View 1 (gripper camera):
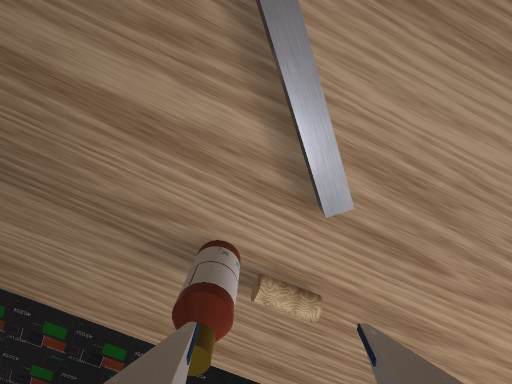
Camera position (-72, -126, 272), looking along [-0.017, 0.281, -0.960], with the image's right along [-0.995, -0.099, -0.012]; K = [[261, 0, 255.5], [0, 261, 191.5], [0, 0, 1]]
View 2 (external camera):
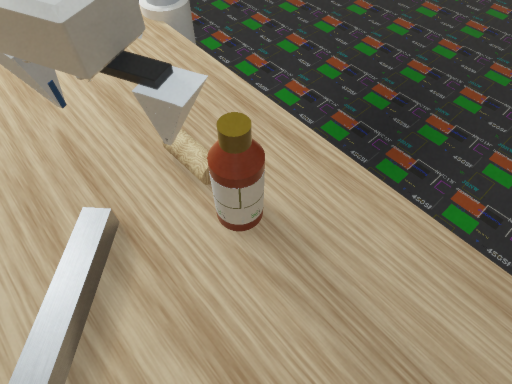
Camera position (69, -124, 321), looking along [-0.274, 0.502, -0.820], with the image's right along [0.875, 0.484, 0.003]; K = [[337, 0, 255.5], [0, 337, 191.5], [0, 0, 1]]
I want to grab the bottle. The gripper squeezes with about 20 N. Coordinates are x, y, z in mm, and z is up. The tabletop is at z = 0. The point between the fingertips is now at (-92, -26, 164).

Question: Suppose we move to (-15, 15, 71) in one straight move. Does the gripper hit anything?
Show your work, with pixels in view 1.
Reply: Path of the gripper's tip: (277, 325) to (178, 274)
Height above the table: 164 mm to 71 mm
After 117 mm, the body of the gripper hits the bottle at (190, 344).
Answer: Yes
